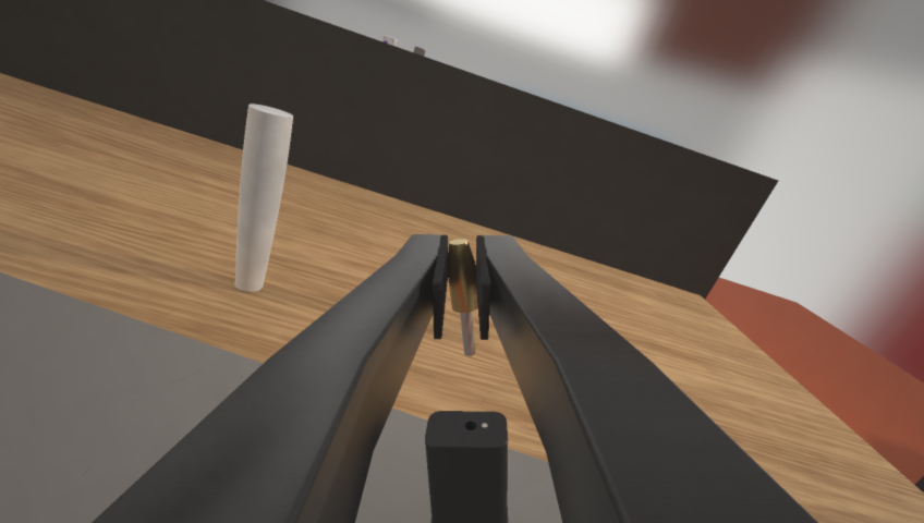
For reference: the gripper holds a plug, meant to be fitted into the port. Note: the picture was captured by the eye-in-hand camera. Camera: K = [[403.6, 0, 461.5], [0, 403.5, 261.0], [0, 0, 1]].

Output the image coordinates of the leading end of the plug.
(470, 354)

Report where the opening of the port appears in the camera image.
(470, 425)

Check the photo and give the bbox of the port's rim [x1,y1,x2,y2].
[464, 421, 476, 430]

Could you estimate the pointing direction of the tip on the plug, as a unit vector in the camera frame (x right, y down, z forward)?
[0.09, 0.94, 0.33]

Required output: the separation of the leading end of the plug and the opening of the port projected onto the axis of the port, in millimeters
31.0 mm

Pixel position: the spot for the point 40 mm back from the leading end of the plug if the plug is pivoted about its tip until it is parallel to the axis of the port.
(466, 243)

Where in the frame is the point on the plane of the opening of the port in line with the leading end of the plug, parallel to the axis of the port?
(472, 425)

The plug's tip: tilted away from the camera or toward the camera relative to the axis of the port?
Toward

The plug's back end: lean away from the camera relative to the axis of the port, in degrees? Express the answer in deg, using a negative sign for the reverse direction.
+2

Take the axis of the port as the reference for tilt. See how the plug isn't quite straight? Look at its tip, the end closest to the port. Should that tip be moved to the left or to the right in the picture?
Left

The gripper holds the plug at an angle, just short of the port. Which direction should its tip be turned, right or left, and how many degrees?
Left, 4 degrees
